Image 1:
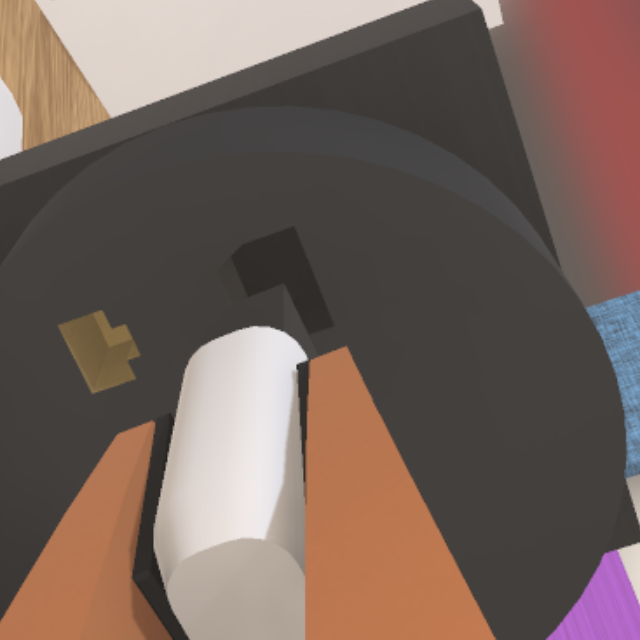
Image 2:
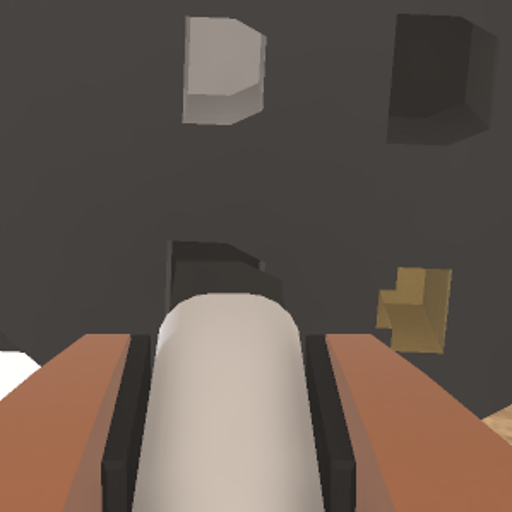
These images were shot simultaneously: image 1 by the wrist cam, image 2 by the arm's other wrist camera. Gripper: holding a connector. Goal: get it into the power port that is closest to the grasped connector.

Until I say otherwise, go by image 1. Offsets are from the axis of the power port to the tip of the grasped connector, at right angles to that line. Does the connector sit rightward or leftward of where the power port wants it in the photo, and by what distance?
Leftward, 1 mm

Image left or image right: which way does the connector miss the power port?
Image left

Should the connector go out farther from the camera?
No

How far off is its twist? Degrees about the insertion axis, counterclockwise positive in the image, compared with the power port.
+3

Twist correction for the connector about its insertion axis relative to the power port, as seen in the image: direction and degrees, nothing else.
clockwise 3°
